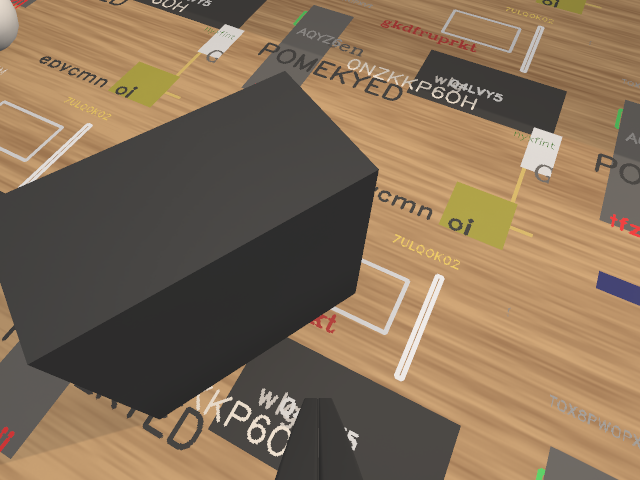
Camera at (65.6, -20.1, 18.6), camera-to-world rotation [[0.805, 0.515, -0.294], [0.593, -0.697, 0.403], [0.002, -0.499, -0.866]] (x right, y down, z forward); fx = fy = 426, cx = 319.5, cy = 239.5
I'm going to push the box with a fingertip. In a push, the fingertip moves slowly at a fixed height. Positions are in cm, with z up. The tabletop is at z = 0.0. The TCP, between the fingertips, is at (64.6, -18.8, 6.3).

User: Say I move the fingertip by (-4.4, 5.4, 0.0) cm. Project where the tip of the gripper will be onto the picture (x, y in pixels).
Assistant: (308, 205)

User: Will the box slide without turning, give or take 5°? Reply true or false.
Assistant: false

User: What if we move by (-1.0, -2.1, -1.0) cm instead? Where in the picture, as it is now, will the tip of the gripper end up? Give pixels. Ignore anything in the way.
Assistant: (242, 464)

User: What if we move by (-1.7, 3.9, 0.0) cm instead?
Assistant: (348, 276)
